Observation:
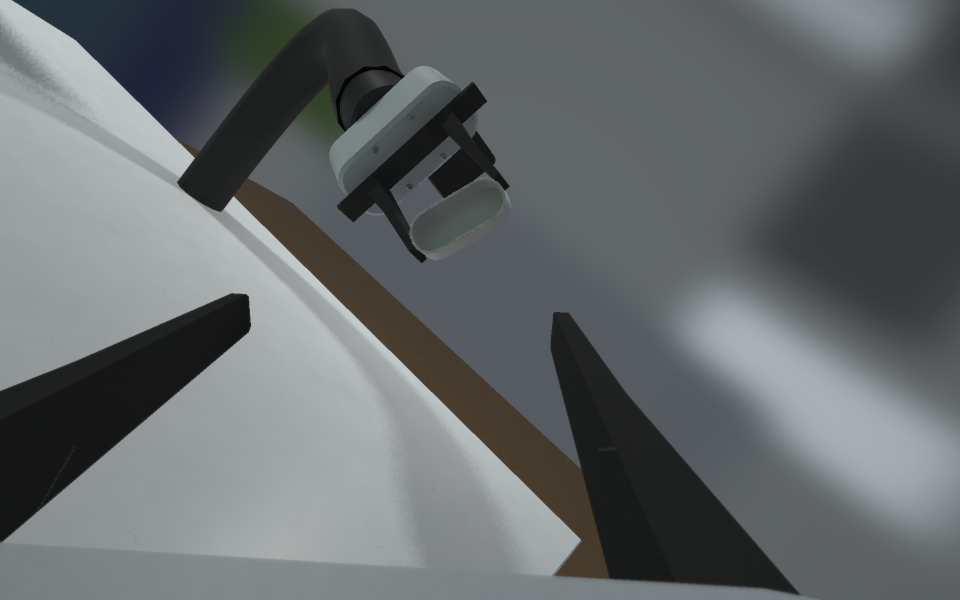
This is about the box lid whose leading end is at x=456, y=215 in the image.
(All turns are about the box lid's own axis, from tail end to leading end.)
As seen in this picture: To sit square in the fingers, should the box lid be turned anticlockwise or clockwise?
Anticlockwise
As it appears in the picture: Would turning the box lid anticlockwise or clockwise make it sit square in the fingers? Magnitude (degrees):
12 degrees anticlockwise
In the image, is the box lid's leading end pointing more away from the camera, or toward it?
Toward
